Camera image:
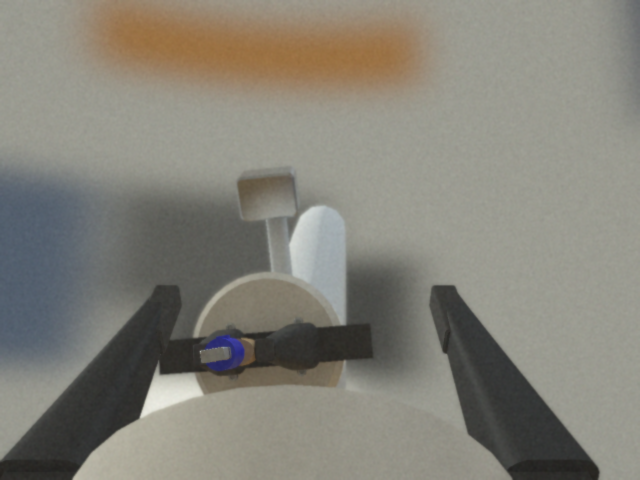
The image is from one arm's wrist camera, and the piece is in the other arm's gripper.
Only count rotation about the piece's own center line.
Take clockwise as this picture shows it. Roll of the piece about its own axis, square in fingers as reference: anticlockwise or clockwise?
anticlockwise

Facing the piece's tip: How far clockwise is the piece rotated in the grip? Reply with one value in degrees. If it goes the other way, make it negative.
-4.9

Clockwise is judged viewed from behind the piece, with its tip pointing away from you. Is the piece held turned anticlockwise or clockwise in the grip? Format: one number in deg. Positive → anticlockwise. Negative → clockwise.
-4.9
